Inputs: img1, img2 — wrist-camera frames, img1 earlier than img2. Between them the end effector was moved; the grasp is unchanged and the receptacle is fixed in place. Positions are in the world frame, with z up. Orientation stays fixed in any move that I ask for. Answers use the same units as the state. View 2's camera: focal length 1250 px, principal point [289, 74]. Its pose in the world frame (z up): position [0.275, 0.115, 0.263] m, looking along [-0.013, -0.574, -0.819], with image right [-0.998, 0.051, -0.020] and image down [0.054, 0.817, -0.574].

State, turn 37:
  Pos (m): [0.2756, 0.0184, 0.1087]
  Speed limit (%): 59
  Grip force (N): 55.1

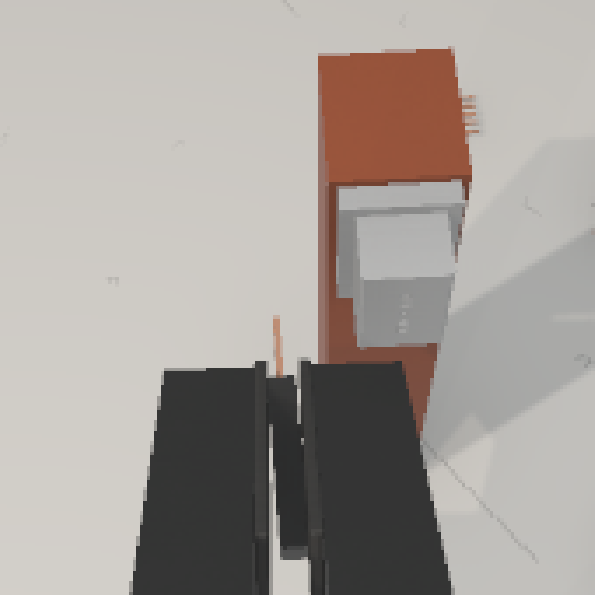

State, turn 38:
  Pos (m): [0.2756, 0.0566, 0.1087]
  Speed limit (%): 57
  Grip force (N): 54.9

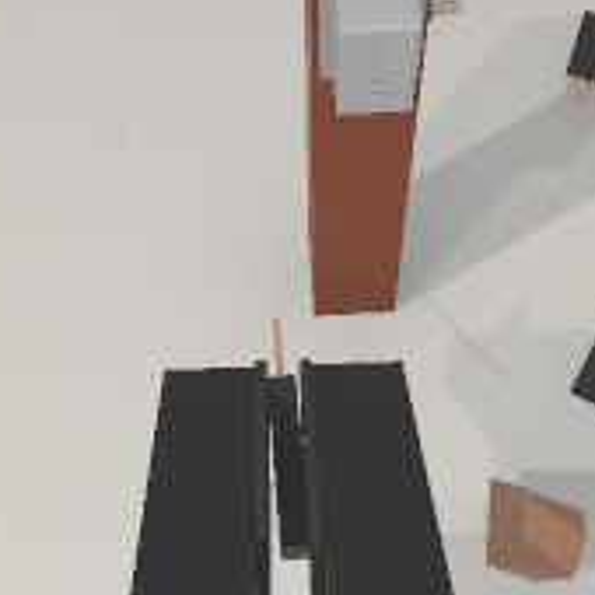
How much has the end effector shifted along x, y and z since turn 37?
[0.0000, 0.0382, 0.0000]
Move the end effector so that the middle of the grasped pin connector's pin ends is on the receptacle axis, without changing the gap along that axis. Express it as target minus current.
[-0.0167, 0.0000, 0.0005]
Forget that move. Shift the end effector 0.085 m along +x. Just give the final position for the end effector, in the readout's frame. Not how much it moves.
[0.3606, 0.0566, 0.1087]
